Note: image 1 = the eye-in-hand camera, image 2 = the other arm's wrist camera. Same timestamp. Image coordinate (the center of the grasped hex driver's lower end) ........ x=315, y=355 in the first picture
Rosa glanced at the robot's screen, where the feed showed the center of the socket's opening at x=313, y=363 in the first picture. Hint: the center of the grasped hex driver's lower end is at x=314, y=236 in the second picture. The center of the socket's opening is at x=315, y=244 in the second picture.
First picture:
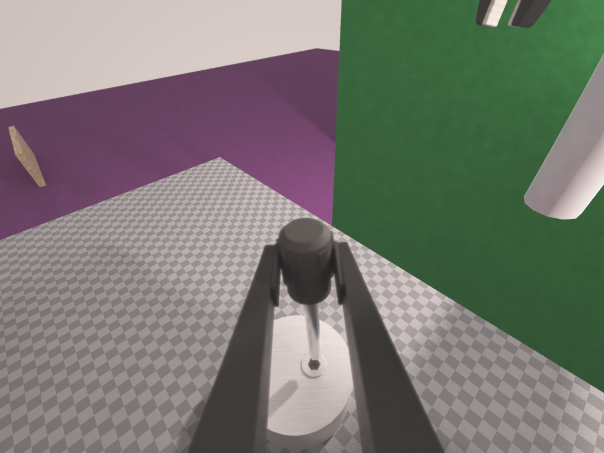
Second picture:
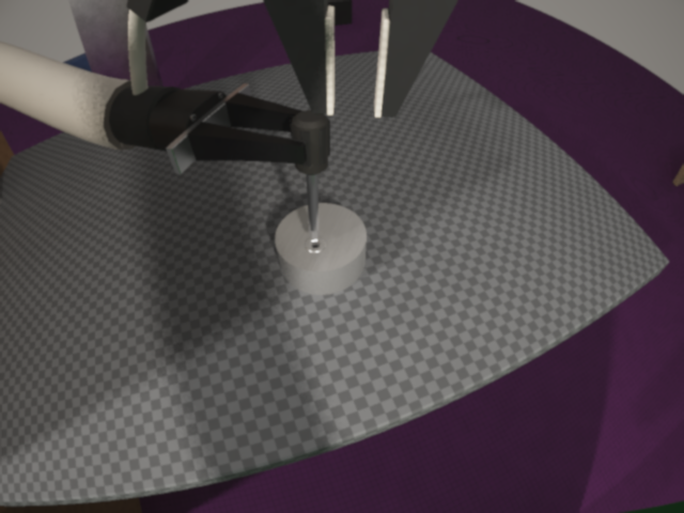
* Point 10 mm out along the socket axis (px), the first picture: x=313, y=357
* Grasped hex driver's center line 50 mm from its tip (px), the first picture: x=311, y=312
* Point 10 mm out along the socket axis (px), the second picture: x=314, y=236
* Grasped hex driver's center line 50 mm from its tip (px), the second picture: x=312, y=190
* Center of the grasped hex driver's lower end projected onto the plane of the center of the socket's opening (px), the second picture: x=315, y=245
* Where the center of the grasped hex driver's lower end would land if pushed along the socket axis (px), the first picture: x=315, y=362
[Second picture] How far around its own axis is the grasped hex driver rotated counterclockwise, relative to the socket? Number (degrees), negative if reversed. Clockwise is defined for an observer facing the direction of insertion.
-2
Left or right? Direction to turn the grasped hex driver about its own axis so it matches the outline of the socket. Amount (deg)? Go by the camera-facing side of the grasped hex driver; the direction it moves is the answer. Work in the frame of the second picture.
Right, 2 degrees
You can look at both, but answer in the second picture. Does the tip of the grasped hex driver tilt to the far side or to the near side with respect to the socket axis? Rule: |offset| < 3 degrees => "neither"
neither
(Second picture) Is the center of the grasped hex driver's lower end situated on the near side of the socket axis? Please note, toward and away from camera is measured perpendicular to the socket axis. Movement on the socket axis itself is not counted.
Yes
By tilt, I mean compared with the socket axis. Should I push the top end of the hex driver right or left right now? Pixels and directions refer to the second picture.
Left
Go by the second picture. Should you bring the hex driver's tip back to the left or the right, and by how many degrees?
The right, 2°
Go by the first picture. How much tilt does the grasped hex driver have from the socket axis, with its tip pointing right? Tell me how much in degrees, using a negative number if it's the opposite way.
2
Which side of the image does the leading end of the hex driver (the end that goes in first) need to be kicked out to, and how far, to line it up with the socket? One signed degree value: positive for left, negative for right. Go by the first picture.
2°
